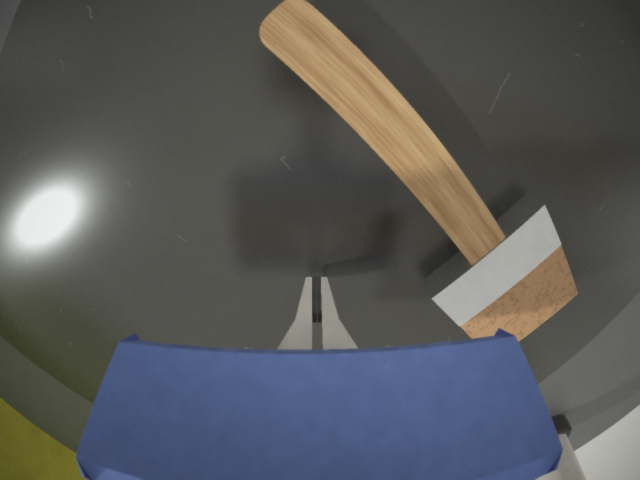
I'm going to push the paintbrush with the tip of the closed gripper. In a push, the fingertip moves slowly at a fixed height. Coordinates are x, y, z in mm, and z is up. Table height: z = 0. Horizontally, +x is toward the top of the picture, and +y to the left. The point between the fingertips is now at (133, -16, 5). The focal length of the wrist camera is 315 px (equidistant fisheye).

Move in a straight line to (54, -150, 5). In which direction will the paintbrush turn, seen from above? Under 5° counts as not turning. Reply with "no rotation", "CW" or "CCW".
no rotation

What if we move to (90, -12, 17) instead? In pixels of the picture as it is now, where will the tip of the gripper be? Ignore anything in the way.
(310, 369)

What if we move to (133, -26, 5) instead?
(341, 280)

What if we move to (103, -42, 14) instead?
(376, 344)
